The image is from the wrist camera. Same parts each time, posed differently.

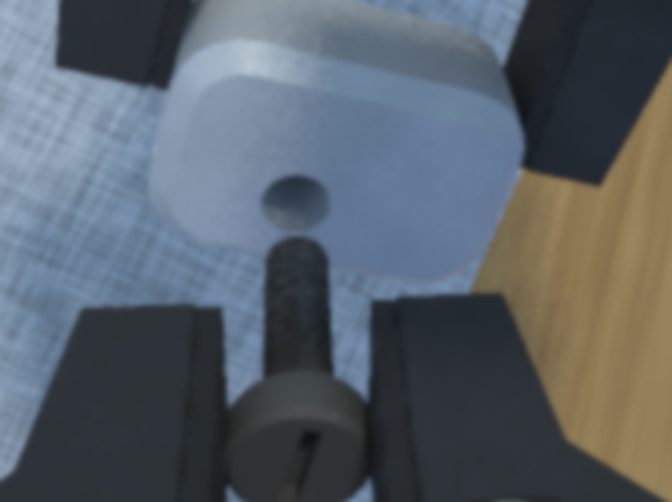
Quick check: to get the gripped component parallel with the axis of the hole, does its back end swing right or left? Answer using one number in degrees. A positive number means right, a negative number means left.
0

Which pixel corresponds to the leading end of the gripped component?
(296,259)

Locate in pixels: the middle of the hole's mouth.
(296,203)

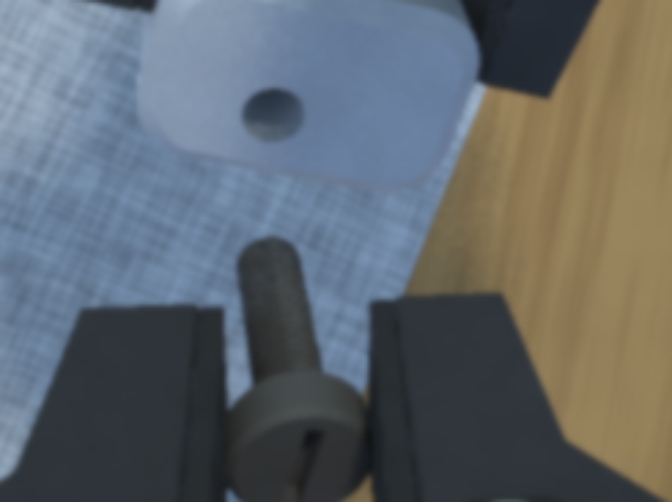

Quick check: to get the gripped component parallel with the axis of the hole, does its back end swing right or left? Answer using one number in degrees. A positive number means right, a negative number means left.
-3

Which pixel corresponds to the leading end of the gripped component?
(268,260)

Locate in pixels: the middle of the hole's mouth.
(273,115)
